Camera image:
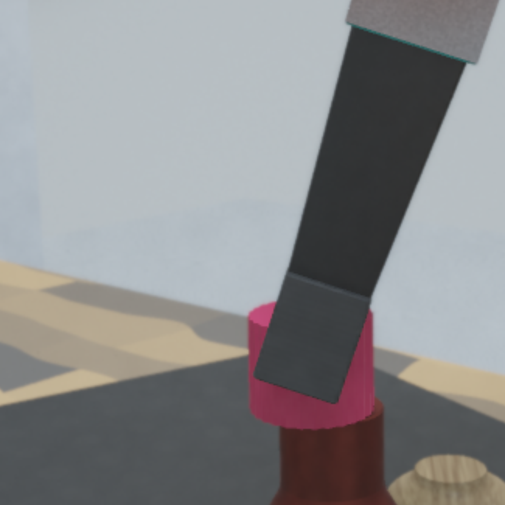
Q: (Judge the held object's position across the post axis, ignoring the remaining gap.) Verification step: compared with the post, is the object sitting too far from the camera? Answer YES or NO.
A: NO
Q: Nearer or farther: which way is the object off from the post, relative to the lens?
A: Nearer
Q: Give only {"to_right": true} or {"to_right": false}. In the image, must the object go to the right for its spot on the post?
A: {"to_right": true}
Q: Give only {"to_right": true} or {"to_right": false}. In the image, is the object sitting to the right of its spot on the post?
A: {"to_right": false}
